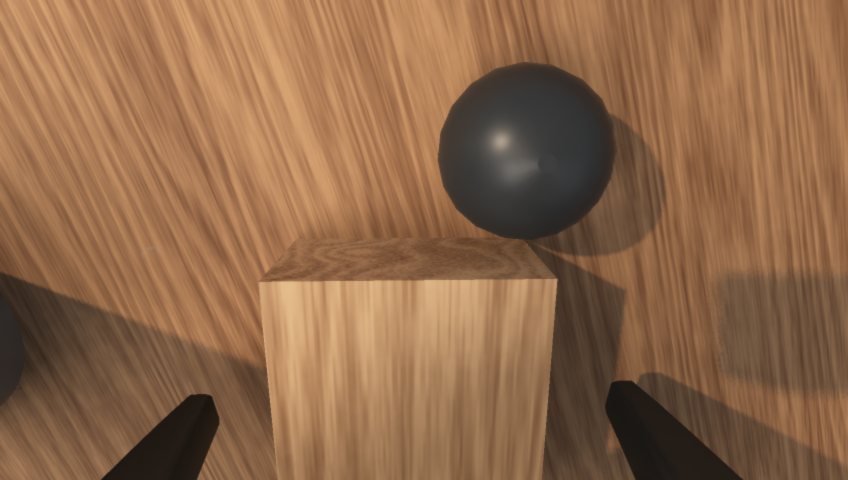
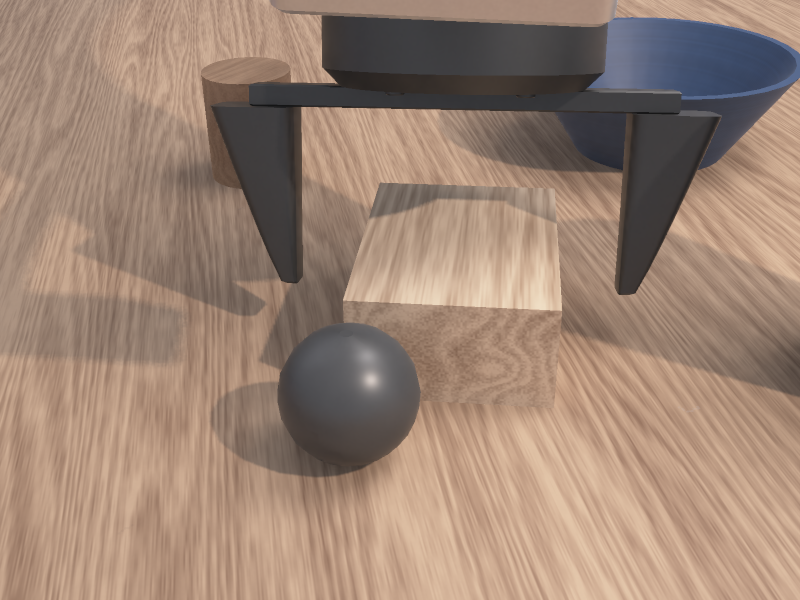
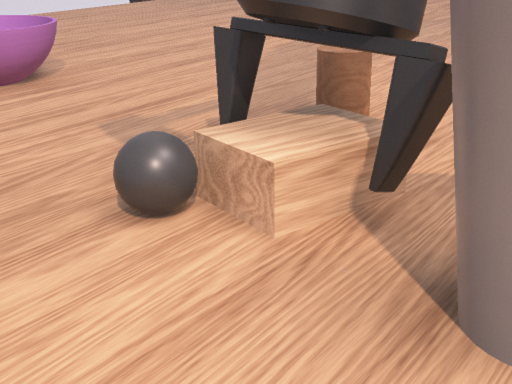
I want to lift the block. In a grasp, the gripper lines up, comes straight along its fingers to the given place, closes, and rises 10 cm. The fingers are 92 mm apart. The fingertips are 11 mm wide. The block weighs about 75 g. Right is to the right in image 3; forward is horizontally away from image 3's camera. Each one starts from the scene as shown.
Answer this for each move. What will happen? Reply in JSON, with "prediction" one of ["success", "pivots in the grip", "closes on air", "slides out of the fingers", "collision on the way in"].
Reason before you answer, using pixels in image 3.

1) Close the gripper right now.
Open fingertips: [234, 138] and [376, 190]
Their height above the table: 16 mm
Way in: clear.
The fingers overlap it by 16 mm from their tips.
Width at the pads: 55 mm
Once gripped, the pads press on it head-on.
Weight: about 75 g
Center of mass: [301, 162]
The pads can hold that.
Answer: {"prediction": "success"}

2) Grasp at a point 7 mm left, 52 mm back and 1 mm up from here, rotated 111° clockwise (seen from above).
Open fingertips: [159, 220] and [400, 189]
Their height above the table: 17 mm
Way in: clear.
Between the pads: nothing. They close 4 mm to the side of it.
Answer: {"prediction": "closes on air"}

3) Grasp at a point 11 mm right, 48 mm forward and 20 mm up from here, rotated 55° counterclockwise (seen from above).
Open fingertips: [220, 93] and [405, 89]
Their height above the table: 36 mm
Way in: clear.
Between the pads: nothing. They close 7 mm short of it.
Answer: {"prediction": "closes on air"}
